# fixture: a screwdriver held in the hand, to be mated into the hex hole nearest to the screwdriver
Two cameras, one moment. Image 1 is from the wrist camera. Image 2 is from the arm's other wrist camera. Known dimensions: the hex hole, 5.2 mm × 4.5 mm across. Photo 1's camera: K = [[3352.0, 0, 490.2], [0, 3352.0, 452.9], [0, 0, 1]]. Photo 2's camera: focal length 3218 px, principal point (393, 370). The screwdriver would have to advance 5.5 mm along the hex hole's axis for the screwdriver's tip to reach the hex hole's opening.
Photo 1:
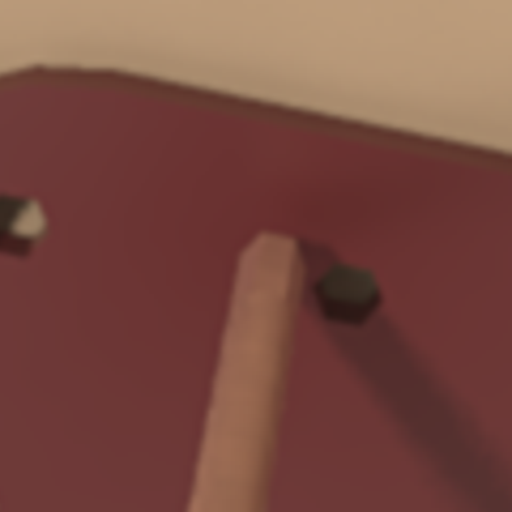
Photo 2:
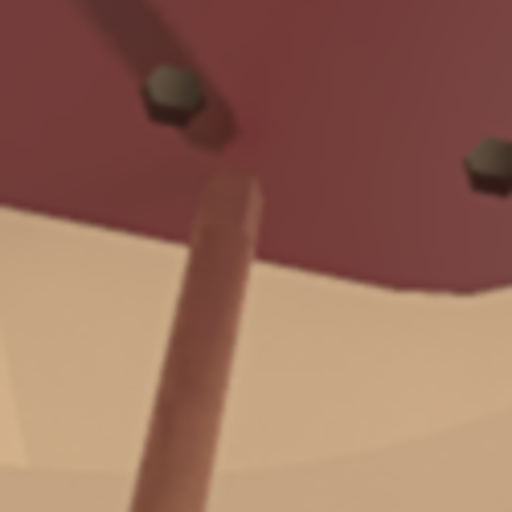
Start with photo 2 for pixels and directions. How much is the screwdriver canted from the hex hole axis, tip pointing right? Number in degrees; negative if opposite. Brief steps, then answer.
Tip at (233, 193)
30 mm back along its center line: (193, 383)
If it were straight, that would be at (193, 383)
The difference has a component of 0.0 px right
At about 16.0 px/mm, that's 0.0 / 16.0 = 0.0 mm
Its rear end leans asin(0.0 / 30) = 0° that way
Answer: 0
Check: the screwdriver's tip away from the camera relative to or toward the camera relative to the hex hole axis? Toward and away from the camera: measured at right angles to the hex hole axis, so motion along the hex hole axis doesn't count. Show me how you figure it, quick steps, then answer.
Photo 2: tip at (233, 193), hex hole at (172, 97)
Photo 1: tip at (273, 259), hex hole at (348, 294)
Let g be the gap along the axis, d the offset away from photo 2's camera, and s the offset to the right in photo 2
s ≈ 5.8 mm
In photo 2 it looks 5.4 mm out along the axis: 0.39 g + 0.92 d - 0.03 s = 5.4
In photo 1 it looks -1.7 mm out along the axis: 0.42 g - 0.9 d - 0.09 s = -1.7
Solving: g = 5.3 mm, d = 3.8 mm
Answer: Away
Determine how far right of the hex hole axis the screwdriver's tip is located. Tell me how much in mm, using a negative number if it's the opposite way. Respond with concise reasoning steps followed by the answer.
Tip at (233, 193), hex hole at (172, 97)
Gap along the axis ≈ 5.5 mm
Pushed straight in, it lands at (239, 163)
Its miss has a component of 80.1 px right
Scale that way ≈ 13.91 px/mm
Offset = 80.1 / 13.91 = 5.8 mm
Answer: 5.8
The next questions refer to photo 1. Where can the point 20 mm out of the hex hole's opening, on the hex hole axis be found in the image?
(331, 422)
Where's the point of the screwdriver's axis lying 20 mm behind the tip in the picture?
(250, 388)
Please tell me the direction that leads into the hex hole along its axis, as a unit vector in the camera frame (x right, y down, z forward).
[0.02, -0.46, 0.89]
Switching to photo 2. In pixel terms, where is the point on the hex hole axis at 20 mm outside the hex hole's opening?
(142, 209)
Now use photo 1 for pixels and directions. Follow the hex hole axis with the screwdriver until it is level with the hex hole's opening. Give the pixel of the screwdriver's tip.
(279, 228)
